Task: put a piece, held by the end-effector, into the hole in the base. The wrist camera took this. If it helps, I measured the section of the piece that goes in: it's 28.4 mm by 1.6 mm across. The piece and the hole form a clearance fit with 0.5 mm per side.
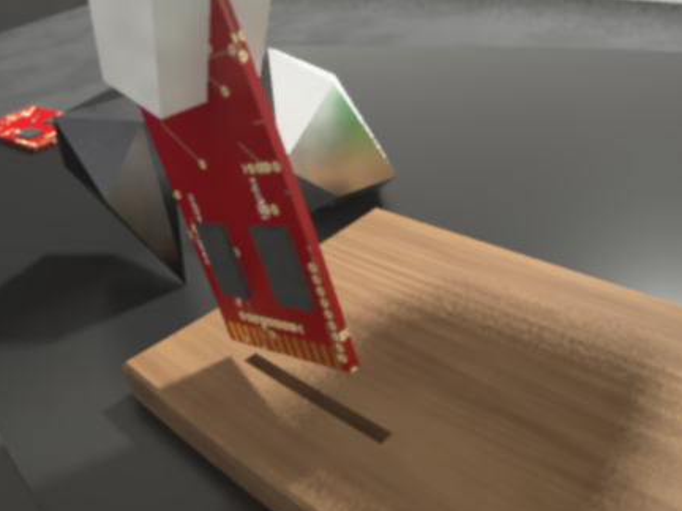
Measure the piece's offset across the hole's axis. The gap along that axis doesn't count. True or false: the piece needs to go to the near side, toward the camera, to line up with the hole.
True
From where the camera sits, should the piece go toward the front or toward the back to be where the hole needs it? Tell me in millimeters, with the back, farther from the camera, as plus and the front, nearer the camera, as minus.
-2.9 mm
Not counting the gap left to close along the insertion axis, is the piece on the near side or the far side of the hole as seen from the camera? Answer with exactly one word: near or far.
far
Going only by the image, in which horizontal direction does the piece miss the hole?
Leftward
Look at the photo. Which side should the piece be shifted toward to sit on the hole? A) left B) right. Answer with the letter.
B
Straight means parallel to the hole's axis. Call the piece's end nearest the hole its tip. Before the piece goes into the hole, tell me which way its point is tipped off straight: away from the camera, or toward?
Toward
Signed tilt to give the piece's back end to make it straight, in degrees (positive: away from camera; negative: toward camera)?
-12°
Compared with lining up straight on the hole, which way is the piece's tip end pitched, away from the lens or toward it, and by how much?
Toward the lens, 12°
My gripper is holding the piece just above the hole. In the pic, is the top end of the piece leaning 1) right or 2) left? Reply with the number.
2
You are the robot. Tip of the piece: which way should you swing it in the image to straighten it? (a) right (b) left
b
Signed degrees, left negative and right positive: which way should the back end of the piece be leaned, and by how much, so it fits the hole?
+11°
